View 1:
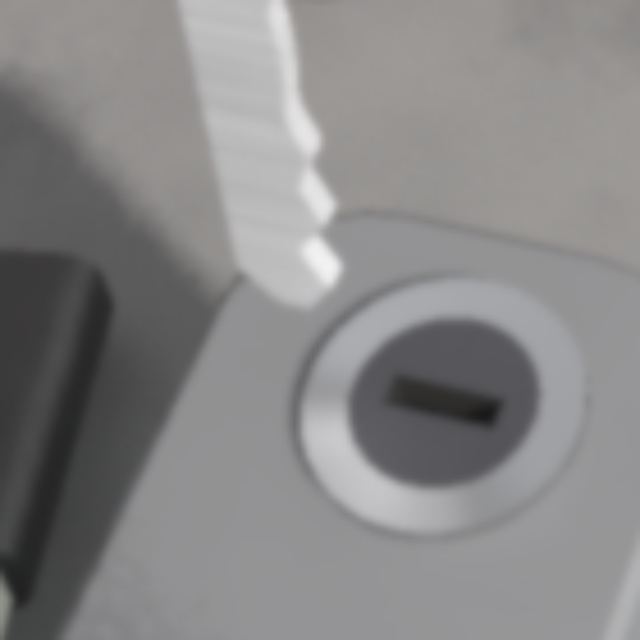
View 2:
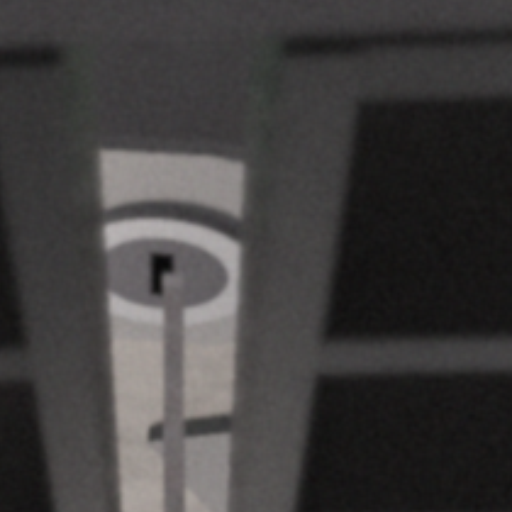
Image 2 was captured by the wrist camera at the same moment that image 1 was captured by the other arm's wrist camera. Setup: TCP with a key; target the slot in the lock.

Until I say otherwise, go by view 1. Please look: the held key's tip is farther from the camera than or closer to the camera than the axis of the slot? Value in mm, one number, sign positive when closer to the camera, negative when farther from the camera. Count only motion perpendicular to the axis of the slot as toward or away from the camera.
-7.6
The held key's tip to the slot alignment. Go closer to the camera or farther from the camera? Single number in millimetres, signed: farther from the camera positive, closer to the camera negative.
-7.6
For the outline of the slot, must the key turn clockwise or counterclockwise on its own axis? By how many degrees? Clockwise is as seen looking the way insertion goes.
0°
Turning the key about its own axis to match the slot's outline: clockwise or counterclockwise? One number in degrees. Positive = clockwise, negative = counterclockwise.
0
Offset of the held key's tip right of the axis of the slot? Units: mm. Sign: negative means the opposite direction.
-7.6
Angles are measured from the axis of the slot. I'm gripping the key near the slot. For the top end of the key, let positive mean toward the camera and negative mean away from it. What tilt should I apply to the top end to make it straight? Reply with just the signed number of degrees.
5
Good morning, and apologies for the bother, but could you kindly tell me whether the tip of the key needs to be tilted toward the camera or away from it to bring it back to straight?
Away
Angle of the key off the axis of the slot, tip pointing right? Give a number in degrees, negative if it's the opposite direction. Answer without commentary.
-3
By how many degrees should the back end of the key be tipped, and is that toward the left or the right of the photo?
3°, toward the left.
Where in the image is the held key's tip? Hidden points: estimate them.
x=300, y=294
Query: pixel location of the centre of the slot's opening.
x=444, y=401
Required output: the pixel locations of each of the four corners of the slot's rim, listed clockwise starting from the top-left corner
x=395, y=373, x=505, y=399, x=493, y=429, x=382, y=403
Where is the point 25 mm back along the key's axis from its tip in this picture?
x=252, y=57
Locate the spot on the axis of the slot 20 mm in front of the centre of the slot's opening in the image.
x=404, y=247
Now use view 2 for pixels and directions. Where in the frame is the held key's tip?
x=173, y=281
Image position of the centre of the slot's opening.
x=162, y=274
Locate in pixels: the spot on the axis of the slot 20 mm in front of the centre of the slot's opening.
x=141, y=448
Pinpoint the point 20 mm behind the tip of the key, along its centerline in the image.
x=174, y=467
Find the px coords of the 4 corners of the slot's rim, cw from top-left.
x=149, y=251, x=174, y=253, x=174, y=296, x=150, y=294
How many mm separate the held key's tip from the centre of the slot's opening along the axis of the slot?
7.0 mm
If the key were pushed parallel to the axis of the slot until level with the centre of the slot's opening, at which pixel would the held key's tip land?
x=180, y=218
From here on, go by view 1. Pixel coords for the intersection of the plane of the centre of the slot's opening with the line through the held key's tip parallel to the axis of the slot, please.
x=316, y=346
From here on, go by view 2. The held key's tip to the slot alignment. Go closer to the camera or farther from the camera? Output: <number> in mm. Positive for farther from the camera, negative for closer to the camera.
10.7
